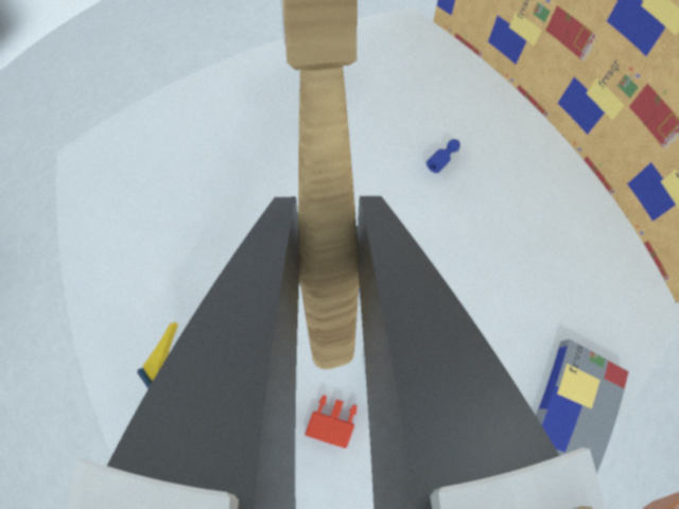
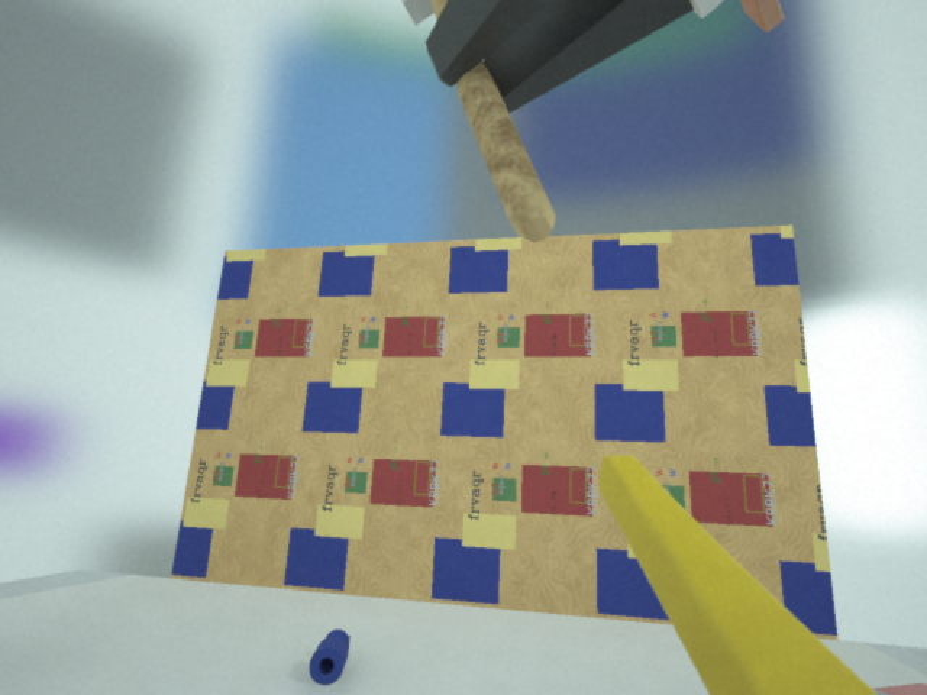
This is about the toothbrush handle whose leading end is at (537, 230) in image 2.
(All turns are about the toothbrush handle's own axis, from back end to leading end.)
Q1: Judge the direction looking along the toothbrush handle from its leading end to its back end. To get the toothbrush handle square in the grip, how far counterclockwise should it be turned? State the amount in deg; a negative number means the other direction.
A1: 16
